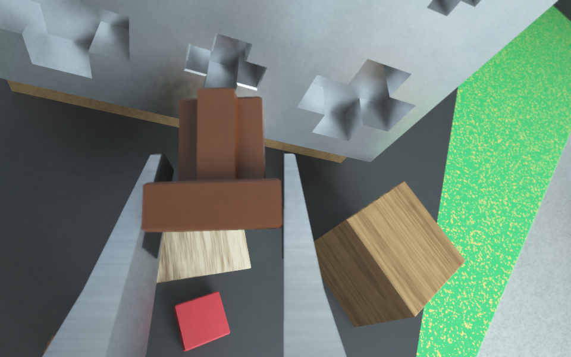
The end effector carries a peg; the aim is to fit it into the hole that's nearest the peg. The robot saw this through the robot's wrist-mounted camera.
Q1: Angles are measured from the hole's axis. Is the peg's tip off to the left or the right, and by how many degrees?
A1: The left, 7°

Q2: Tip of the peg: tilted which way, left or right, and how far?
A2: 7° to the left

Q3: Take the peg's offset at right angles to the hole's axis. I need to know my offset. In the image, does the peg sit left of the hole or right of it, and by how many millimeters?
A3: Right of it, 1 mm

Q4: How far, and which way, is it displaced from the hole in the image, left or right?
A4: 1 mm right

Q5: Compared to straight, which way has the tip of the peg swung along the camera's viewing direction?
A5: Toward the camera

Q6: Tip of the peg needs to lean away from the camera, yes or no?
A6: Yes

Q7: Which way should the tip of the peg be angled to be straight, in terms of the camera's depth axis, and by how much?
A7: Away from the camera, 19°

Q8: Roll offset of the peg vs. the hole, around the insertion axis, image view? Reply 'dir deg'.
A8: ccw 21

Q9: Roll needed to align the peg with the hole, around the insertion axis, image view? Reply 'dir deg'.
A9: cw 21

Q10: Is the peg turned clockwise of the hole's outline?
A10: No.
